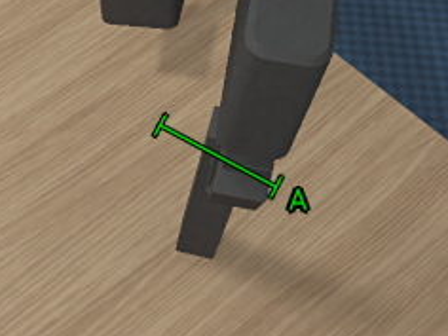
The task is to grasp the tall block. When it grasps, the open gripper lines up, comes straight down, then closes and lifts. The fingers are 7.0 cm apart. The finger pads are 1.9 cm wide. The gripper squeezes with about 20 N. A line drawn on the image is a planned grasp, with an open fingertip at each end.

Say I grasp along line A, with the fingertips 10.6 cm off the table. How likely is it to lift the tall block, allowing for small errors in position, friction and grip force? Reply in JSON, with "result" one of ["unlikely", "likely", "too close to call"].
{"result": "likely"}
